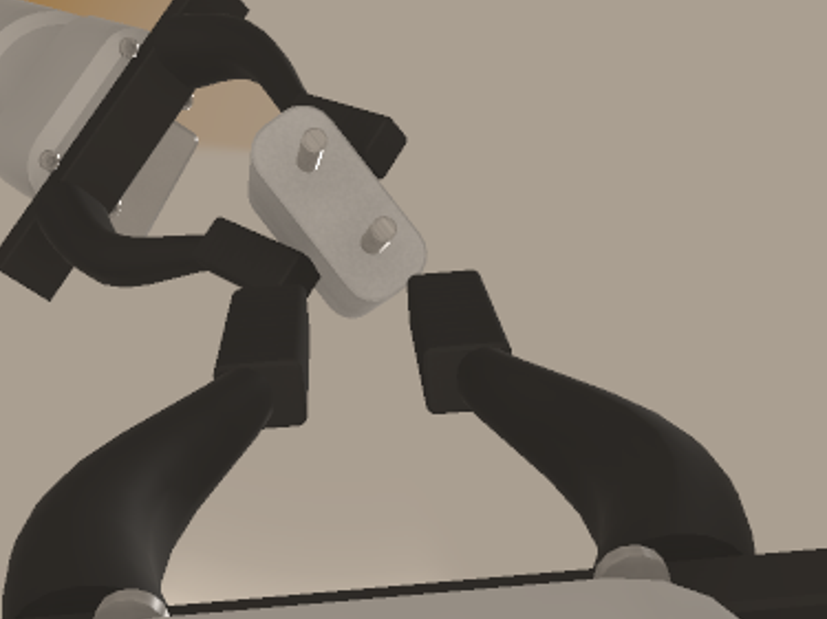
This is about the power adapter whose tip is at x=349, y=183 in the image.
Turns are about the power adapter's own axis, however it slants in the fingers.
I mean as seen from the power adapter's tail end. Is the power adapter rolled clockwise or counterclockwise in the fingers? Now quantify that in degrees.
20° counterclockwise
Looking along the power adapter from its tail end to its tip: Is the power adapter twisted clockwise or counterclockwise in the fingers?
Counterclockwise
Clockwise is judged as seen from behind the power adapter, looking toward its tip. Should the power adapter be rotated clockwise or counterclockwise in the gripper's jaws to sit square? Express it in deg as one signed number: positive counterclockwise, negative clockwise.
-20
